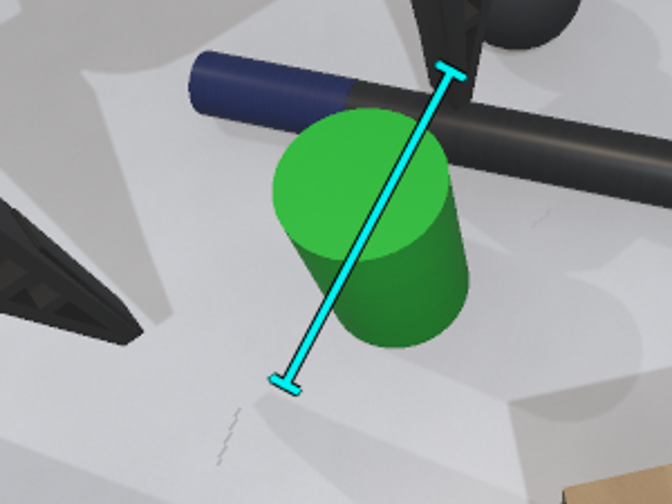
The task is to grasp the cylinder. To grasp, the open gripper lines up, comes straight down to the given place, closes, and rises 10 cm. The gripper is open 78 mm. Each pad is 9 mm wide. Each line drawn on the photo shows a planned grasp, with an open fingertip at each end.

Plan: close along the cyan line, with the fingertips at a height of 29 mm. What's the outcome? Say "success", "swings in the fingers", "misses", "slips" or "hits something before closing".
success
